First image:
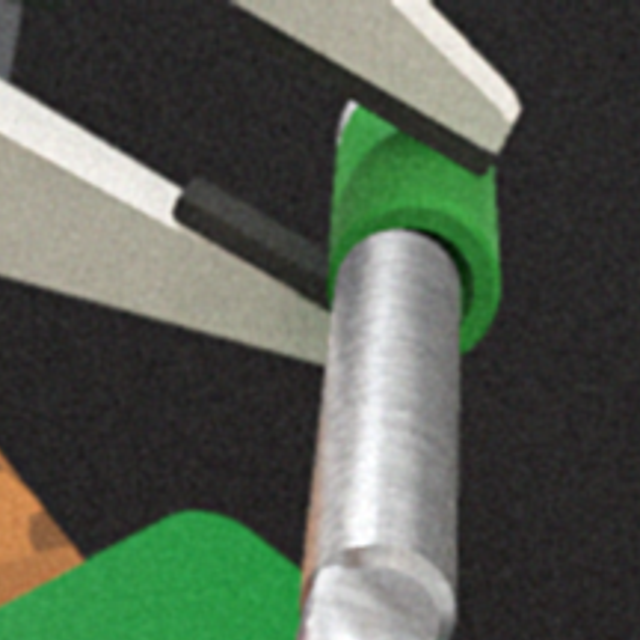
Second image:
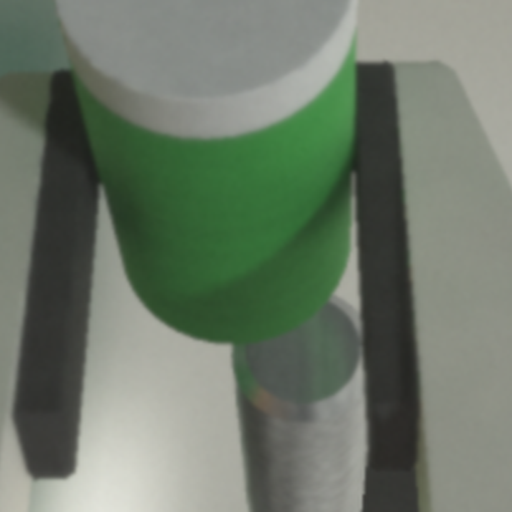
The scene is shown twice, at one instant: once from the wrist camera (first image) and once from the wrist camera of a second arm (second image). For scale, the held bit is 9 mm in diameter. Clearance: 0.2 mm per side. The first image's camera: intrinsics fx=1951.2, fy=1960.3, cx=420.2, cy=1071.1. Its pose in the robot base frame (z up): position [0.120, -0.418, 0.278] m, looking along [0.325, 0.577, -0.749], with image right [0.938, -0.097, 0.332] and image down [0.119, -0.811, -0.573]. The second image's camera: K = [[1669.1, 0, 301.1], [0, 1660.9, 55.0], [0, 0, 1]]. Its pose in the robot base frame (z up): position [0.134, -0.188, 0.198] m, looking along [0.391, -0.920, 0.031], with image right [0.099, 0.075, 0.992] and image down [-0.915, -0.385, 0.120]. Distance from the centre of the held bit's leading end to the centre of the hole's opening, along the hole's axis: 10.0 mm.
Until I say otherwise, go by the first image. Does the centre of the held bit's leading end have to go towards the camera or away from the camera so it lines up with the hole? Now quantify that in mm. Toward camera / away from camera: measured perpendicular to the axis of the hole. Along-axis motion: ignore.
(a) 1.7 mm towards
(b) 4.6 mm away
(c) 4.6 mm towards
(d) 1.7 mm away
b

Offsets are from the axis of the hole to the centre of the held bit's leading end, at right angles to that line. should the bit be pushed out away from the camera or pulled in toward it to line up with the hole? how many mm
pushed out away from the camera, 4.6 mm

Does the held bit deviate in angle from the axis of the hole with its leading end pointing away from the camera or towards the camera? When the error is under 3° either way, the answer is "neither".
neither
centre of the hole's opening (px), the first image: (413, 289)
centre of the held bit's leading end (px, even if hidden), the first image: (398, 288)
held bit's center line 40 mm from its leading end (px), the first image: (378, 597)
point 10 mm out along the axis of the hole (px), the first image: (413, 349)
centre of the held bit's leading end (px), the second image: (303, 348)
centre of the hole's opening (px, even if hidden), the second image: (235, 239)
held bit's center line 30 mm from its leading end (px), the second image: (304, 496)
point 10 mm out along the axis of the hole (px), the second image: (243, 305)
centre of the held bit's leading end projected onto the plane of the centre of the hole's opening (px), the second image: (300, 284)
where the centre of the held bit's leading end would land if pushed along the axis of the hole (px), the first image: (399, 229)

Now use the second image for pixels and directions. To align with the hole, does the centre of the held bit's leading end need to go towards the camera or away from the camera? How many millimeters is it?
away, 3.2 mm

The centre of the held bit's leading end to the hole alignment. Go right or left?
left
